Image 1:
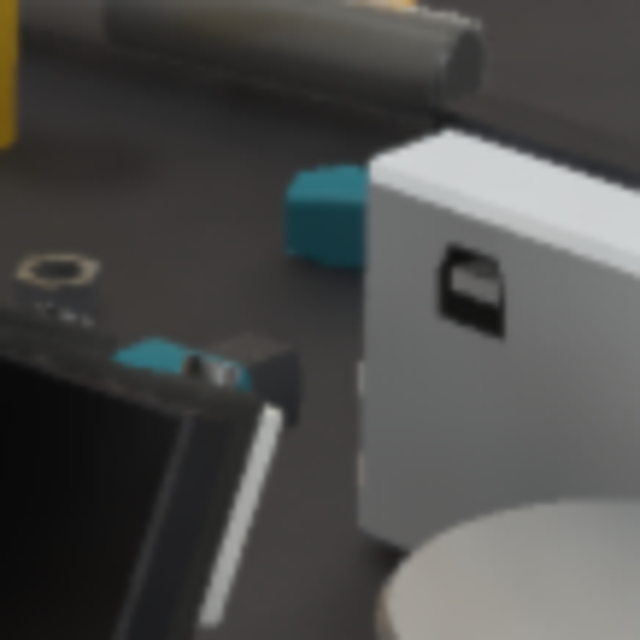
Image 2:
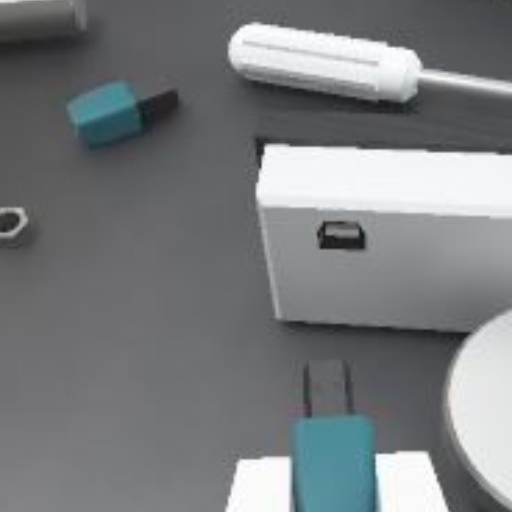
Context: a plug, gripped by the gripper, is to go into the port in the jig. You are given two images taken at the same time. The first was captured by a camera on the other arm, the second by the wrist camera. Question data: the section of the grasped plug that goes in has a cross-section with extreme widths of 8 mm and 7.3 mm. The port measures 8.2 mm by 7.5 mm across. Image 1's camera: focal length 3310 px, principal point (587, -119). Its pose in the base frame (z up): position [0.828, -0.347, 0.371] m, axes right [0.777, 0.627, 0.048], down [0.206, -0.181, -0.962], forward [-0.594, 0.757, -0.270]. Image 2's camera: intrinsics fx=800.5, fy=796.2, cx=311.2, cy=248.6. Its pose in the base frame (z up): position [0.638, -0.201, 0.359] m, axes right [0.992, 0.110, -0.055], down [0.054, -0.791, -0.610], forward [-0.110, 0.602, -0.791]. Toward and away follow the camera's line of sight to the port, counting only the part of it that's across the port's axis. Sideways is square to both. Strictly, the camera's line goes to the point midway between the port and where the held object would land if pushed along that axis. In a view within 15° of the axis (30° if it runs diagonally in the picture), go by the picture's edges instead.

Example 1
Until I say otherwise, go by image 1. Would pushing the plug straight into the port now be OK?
Not yet. Tilt the plug's back end 11.5° to the far side, pivoting on its tip. Then push it straight in.
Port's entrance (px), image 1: (471, 289)
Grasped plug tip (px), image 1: (269, 375)
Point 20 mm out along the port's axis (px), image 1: (337, 346)
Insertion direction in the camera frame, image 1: [0.63, -0.18, 0.76]
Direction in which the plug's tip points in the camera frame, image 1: [0.48, -0.10, 0.87]
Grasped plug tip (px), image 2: (326, 372)
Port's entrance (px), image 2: (341, 235)
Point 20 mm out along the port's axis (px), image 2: (331, 324)
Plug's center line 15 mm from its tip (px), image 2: (331, 450)
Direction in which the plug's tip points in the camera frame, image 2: [-0.04, -0.71, 0.70]
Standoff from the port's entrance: 29.5 mm
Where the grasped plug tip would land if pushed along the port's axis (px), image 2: (341, 236)
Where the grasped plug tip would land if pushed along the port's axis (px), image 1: (471, 290)
